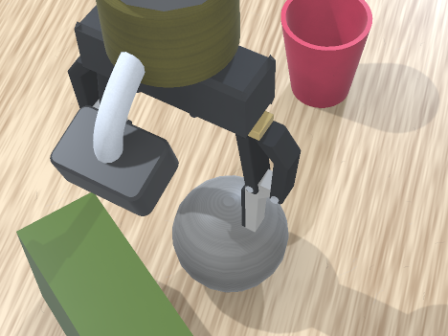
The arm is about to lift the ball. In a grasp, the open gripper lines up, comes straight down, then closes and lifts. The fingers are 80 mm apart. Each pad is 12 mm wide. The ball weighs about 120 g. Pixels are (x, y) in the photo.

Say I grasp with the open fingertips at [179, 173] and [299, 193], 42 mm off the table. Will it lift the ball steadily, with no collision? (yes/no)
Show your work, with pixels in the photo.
Way in: clear.
The fingers overlap it by 16 mm from their tips.
They only catch its edge, so the first finger pushes it aside.
Answer: no
